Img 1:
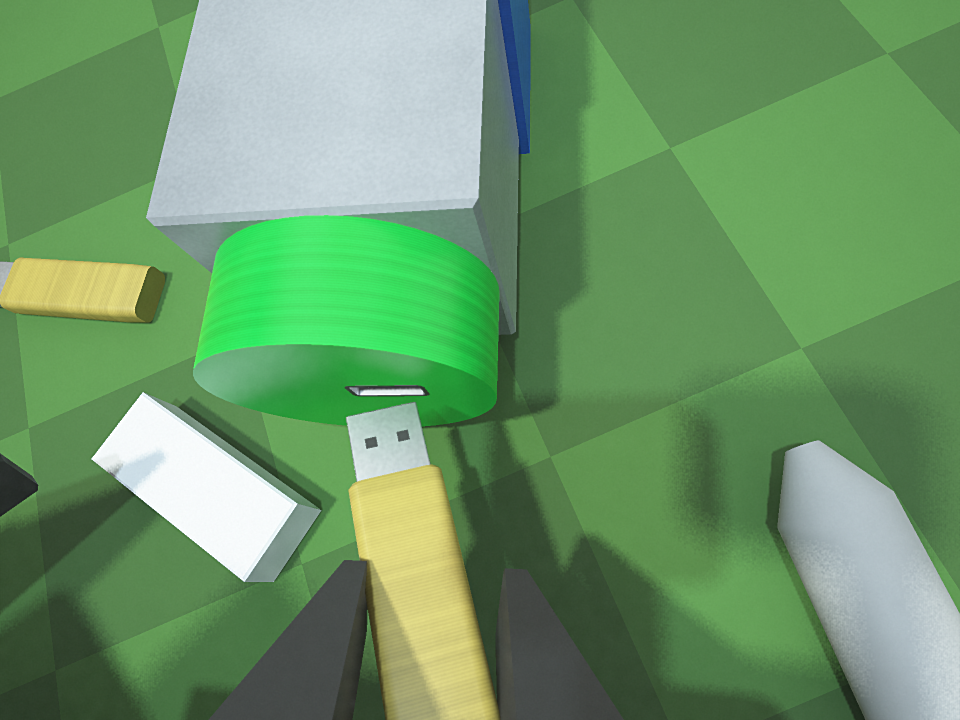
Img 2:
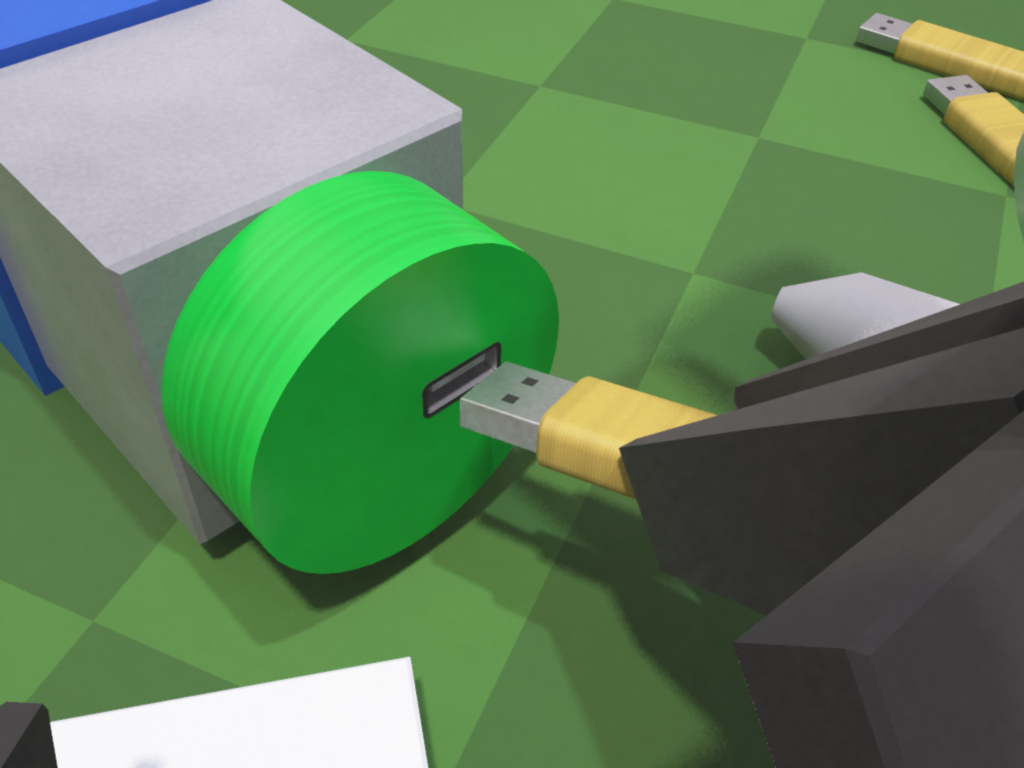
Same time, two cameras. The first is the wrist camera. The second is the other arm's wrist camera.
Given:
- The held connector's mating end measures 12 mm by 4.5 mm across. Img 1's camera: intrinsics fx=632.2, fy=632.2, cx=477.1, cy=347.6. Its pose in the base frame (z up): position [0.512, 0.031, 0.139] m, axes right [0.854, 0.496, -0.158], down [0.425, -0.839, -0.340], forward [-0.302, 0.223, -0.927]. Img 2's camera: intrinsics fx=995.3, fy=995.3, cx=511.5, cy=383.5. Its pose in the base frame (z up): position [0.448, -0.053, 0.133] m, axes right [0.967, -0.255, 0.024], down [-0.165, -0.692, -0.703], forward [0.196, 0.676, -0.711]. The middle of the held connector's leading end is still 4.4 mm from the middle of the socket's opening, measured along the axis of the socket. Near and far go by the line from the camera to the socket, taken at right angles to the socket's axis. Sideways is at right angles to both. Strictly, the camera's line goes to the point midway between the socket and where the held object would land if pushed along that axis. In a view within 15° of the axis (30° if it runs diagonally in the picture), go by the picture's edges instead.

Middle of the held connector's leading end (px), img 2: (482, 392)
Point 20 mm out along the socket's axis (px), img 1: (377, 508)
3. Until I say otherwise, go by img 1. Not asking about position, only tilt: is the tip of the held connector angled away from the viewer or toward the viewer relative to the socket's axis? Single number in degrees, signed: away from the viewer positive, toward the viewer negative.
12
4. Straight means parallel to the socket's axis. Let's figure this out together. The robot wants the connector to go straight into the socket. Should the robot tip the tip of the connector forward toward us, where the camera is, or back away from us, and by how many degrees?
Forward toward us, 12 degrees.
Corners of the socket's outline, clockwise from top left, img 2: (426, 388), (496, 345), (496, 371), (428, 414)
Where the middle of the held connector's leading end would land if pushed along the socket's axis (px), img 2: (461, 375)
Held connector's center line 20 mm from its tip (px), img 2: (618, 437)
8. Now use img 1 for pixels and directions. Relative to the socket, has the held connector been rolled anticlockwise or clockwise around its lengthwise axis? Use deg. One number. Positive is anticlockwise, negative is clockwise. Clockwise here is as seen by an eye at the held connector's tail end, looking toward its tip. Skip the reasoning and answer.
-13
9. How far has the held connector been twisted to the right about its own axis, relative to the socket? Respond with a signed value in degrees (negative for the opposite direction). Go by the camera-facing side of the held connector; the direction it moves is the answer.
13
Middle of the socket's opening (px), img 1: (387, 390)
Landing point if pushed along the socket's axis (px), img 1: (384, 389)
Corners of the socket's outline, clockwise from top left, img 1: (348, 387), (418, 386), (425, 394), (358, 395)
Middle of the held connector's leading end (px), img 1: (382, 413)
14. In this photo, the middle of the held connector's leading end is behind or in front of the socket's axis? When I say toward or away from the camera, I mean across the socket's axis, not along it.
In front
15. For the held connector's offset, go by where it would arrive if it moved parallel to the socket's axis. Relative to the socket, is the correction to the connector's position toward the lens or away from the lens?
Away from the lens
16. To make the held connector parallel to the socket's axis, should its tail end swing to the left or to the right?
Left
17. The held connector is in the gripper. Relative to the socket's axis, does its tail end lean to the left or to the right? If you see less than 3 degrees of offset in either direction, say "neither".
Right
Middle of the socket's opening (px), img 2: (462, 379)
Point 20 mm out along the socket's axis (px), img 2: (565, 463)
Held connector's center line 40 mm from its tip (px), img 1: (432, 666)
